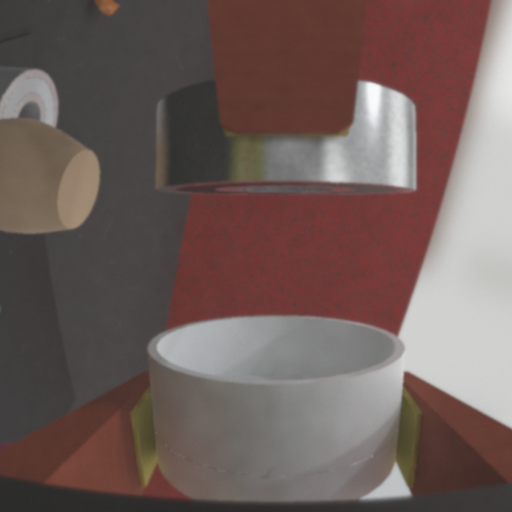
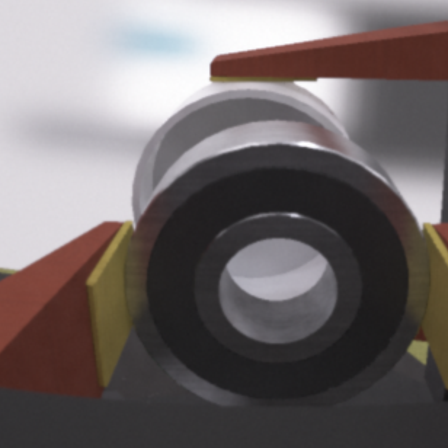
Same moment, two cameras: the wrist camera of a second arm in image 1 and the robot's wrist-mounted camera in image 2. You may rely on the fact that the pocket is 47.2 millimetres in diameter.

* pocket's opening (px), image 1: (276, 340)
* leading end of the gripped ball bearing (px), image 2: (276, 254)
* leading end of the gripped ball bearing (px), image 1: (285, 189)
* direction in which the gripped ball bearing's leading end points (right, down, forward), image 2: [-0.02, -0.17, 0.99]

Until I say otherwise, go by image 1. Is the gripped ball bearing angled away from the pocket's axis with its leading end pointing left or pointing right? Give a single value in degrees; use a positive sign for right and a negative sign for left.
0

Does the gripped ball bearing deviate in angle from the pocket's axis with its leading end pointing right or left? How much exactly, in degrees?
0°
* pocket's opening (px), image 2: (248, 207)

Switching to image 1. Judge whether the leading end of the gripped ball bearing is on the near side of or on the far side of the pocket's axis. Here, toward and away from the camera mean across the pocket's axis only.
near side

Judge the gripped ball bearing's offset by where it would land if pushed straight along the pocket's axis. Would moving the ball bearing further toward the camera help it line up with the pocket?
No
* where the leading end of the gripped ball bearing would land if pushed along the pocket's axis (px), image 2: (277, 200)

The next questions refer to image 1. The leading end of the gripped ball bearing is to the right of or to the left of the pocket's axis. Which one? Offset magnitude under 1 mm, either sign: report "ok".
right

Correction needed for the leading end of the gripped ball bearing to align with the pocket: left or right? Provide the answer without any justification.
left

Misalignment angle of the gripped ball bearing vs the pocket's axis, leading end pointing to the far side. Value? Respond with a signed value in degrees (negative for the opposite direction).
1
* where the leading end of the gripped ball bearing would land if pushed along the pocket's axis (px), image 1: (285, 349)
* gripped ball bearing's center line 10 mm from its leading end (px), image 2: (277, 279)
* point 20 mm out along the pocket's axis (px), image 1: (276, 240)
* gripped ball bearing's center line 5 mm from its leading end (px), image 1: (285, 162)

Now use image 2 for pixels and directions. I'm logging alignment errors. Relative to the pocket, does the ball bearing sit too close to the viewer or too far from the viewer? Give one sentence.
It sits too close to the viewer.

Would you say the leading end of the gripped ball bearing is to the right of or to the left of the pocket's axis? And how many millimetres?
5.8 mm right

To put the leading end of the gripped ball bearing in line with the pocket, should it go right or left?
left
